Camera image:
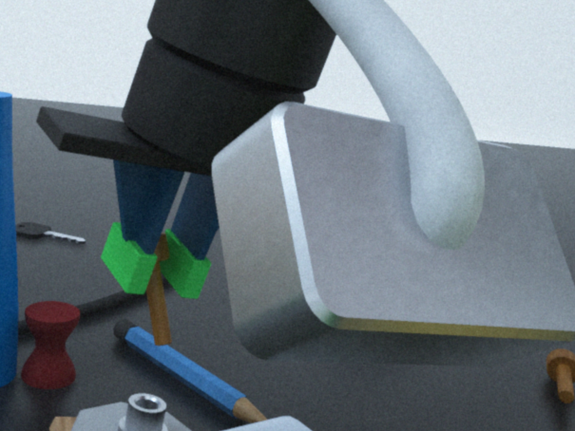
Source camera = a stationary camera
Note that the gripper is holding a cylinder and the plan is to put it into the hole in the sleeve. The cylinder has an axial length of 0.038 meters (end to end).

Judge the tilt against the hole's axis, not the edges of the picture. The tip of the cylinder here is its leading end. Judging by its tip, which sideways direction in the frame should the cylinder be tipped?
Left
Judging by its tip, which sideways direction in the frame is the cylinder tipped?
Right
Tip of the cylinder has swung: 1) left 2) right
2
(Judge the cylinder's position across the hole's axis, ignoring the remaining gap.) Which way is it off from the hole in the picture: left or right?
Right
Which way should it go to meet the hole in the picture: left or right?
Left
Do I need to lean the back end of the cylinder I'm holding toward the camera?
Yes.
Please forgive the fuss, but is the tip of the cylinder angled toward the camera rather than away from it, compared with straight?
Yes
